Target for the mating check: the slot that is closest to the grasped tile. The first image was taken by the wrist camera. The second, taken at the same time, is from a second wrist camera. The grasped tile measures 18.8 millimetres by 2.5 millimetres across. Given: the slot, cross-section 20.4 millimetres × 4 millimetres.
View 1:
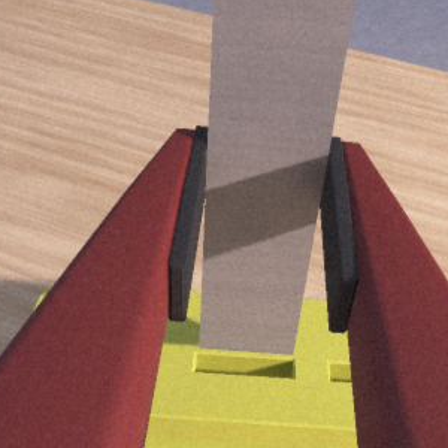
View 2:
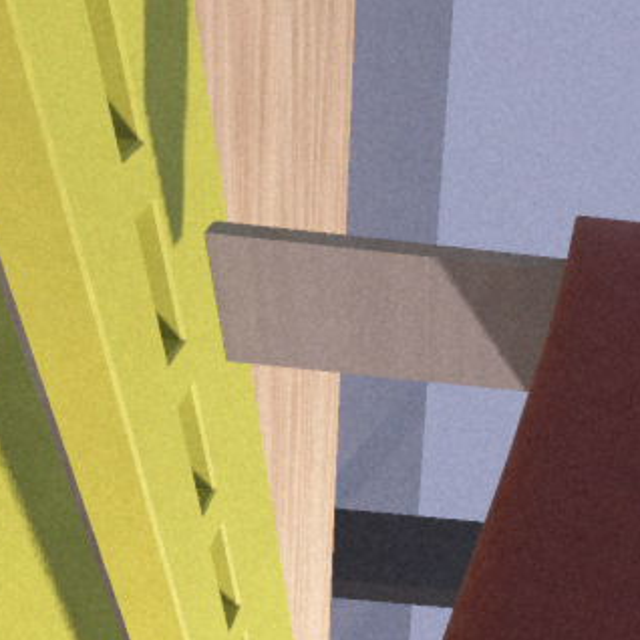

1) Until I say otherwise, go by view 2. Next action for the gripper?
It's lined up and straight, so slide it straight in.
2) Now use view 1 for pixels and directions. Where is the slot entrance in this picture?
(244, 364)
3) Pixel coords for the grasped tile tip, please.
(246, 346)
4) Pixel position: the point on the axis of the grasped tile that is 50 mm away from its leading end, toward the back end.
(267, 151)
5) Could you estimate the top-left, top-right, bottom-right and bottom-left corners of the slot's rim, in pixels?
(196, 352), (293, 359), (293, 377), (194, 370)
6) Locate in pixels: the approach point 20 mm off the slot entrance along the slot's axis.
(251, 301)
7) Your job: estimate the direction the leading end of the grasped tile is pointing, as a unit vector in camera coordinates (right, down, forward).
[-0.09, 0.84, 0.54]
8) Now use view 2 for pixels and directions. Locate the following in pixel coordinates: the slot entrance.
(162, 285)
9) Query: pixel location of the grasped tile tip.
(219, 293)
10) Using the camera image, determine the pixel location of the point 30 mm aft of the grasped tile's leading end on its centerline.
(476, 320)
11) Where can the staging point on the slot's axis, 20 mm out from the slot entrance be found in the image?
(335, 303)
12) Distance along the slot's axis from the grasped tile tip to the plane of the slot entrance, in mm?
6.7 mm
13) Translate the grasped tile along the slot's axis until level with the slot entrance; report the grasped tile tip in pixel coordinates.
(160, 287)
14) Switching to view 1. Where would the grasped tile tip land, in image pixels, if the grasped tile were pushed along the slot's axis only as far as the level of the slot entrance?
(244, 366)
